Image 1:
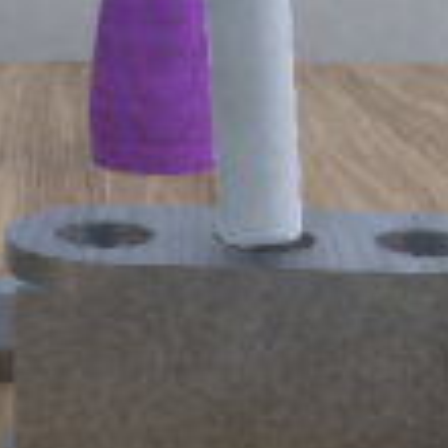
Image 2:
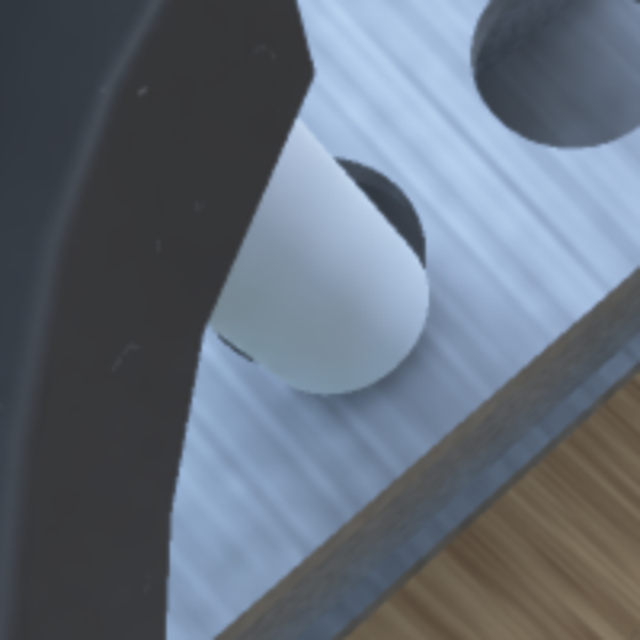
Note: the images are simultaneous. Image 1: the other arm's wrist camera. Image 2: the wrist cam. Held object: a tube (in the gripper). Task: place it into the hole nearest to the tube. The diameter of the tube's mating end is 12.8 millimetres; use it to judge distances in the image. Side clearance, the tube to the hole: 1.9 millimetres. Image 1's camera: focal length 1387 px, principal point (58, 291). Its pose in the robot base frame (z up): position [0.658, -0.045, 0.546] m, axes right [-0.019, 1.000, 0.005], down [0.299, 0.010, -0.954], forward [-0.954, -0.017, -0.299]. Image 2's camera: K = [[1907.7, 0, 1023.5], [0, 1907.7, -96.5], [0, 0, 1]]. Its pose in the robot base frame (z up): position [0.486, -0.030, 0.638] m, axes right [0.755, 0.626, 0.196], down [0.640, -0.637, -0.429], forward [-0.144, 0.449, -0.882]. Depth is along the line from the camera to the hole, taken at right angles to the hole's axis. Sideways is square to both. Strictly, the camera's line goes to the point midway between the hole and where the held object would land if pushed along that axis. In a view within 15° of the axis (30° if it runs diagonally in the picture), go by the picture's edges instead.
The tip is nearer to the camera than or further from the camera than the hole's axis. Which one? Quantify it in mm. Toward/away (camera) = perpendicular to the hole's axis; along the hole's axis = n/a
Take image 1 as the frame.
5.0 mm nearer
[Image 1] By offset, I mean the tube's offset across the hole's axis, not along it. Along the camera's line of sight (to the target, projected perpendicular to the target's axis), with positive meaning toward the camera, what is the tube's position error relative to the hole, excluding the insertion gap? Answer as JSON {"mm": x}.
{"mm": 5.0}
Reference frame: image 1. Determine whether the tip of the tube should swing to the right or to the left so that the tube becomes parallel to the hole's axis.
Left
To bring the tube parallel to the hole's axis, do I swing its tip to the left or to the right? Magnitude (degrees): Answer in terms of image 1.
6° left
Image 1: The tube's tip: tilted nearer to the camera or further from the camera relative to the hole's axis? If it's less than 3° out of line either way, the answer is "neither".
Nearer
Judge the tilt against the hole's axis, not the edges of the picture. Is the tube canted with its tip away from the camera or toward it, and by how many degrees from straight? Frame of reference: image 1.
Tip toward the camera, 7°
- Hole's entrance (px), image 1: (263, 238)
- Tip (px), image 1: (261, 239)
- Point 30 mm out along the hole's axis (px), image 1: (273, 50)
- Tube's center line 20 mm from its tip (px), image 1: (253, 112)
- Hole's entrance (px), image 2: (312, 261)
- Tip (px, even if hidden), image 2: (344, 311)
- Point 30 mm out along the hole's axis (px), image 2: (247, 134)
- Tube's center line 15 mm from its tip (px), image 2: (282, 253)
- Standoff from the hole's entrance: 1.1 mm
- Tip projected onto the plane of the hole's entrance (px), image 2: (346, 314)
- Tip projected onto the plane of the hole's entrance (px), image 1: (260, 246)
